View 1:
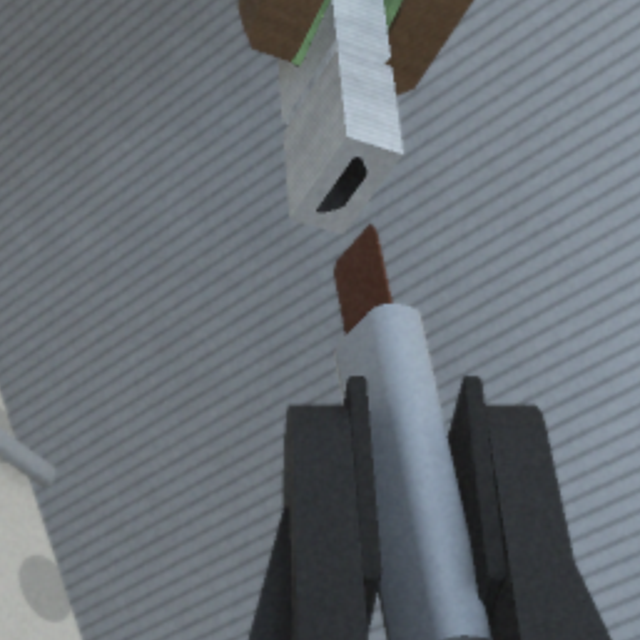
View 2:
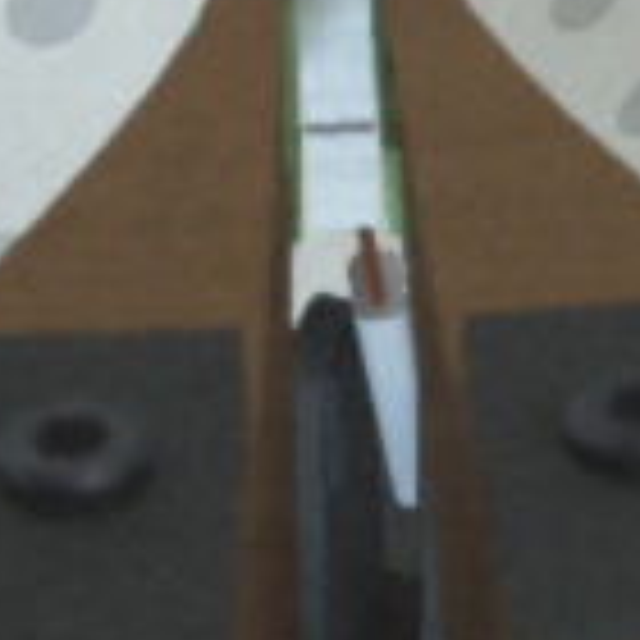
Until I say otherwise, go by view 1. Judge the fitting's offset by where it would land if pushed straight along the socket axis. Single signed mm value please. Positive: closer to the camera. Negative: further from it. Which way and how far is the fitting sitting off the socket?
-1.5

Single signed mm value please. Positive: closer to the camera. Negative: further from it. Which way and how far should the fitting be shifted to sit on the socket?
1.5

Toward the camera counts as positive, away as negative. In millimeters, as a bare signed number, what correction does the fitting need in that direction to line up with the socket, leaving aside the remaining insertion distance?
1.5

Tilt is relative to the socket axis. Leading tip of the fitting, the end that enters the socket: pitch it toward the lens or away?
Away

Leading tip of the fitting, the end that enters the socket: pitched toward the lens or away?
Toward the lens

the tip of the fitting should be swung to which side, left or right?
right

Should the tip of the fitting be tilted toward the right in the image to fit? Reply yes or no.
yes

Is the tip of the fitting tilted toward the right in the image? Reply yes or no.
no
